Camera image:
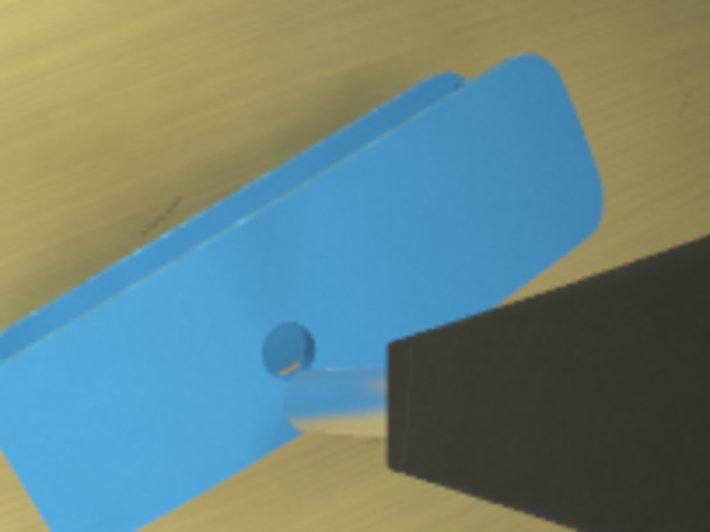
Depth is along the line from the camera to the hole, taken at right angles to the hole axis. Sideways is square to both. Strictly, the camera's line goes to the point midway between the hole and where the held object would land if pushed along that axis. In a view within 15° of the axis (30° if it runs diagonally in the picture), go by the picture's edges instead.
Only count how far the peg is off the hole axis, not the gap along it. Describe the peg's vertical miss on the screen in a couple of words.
Too far down

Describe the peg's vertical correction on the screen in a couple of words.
Move it up

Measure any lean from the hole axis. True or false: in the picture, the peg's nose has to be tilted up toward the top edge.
True

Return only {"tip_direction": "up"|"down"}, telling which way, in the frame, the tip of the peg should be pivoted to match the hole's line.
{"tip_direction": "up"}

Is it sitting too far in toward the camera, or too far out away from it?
Too far out away from it

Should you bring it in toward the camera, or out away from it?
In toward the camera
